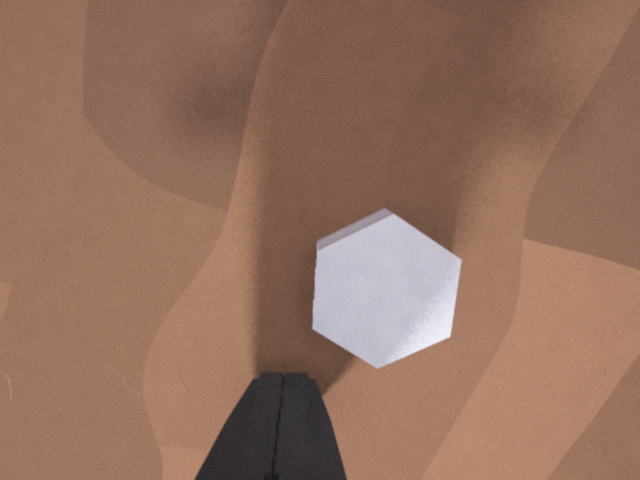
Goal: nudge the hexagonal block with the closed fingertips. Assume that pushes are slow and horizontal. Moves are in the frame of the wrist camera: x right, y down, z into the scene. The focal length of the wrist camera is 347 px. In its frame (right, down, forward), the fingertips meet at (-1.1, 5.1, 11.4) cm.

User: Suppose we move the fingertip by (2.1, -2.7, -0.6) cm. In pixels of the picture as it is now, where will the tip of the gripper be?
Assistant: (351, 316)

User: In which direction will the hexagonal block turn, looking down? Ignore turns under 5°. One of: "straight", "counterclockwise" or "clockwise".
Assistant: straight

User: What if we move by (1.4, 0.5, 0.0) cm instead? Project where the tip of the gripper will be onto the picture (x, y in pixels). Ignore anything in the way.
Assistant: (329, 409)
